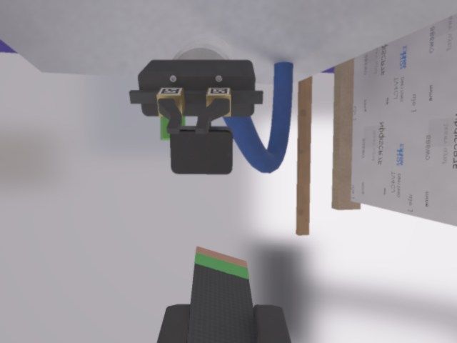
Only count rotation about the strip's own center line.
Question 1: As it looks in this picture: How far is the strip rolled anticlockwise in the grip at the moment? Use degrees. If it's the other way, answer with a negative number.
-19
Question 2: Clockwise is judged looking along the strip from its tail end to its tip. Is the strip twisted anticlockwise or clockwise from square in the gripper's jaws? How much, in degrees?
19 degrees clockwise
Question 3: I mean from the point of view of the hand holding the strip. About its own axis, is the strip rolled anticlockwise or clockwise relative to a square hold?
Clockwise
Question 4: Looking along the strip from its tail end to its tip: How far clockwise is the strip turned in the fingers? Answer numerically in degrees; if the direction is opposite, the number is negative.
19
